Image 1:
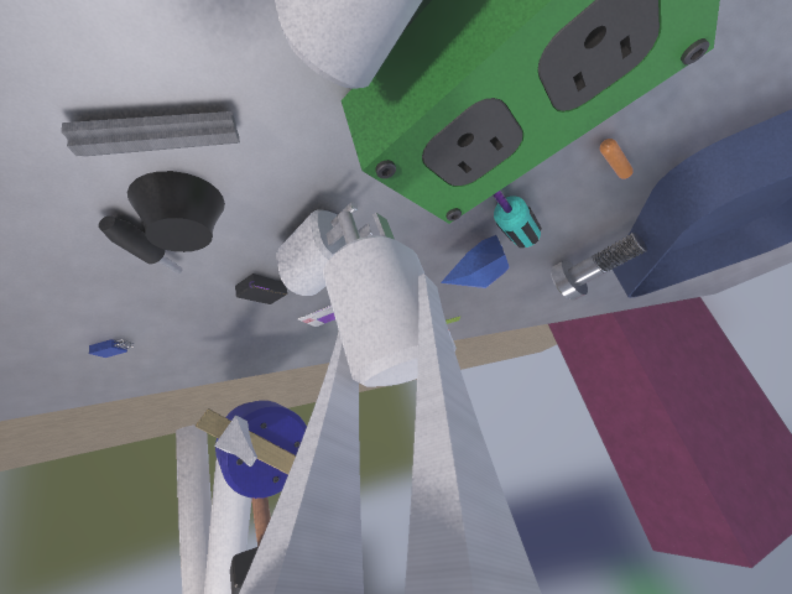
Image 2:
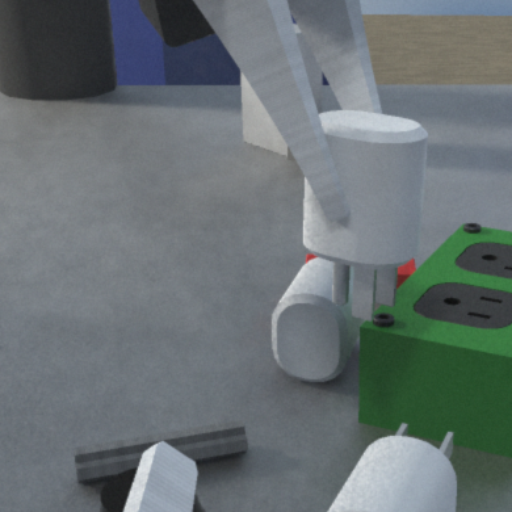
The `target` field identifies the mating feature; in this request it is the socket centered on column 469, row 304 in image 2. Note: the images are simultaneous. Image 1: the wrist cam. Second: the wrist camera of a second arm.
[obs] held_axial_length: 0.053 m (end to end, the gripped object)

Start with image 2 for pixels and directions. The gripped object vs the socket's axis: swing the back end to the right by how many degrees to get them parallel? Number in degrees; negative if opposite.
-2

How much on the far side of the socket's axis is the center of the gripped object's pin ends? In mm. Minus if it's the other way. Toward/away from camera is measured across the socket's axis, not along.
-30.0

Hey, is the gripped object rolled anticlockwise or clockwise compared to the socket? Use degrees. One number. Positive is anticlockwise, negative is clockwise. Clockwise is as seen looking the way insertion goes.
-6

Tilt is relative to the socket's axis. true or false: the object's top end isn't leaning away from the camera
false
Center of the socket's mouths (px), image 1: (473, 148)
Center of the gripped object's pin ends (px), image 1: (356, 221)
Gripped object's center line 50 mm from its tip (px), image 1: (405, 361)
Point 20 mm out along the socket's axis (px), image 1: (495, 195)
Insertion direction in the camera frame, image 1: [-0.26, -0.89, 0.37]
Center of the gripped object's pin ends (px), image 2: (357, 307)
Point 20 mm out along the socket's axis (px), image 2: (473, 245)
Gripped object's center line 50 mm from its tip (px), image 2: (367, 132)
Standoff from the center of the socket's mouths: 11.6 mm
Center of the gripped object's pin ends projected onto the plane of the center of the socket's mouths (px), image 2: (357, 343)
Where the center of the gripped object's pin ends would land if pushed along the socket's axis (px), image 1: (348, 194)
